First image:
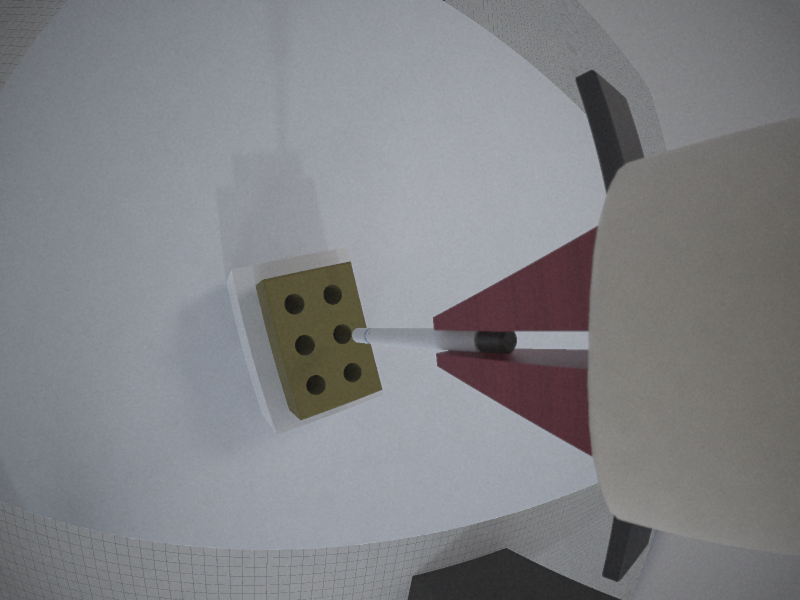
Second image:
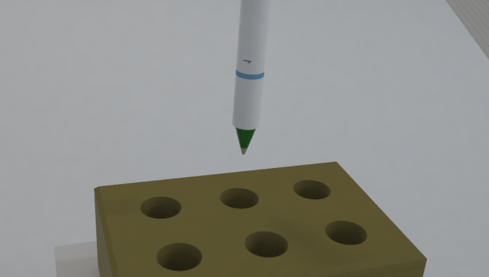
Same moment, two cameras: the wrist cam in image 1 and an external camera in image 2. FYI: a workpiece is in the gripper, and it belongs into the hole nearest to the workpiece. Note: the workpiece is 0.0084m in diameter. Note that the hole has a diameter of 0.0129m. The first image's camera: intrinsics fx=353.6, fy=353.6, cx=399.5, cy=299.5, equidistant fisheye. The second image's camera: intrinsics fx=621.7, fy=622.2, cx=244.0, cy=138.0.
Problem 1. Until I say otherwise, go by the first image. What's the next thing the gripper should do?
It's lined up and straight, so guide it straight in.
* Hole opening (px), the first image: (342, 334)
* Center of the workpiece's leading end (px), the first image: (351, 334)
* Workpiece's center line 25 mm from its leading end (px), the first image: (370, 335)
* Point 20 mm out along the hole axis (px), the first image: (355, 334)
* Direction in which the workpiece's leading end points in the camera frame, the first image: [-0.52, 0.07, 0.85]
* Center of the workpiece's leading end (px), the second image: (243, 153)
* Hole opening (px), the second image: (239, 198)
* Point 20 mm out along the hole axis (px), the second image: (243, 143)
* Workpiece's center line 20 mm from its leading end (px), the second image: (248, 94)
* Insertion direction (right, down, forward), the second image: [-0.06, 0.90, 0.44]
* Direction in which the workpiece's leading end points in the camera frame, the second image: [-0.07, 0.90, 0.44]
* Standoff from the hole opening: 16.8 mm
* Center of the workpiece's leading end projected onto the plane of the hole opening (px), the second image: (240, 199)
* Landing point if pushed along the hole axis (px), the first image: (341, 334)
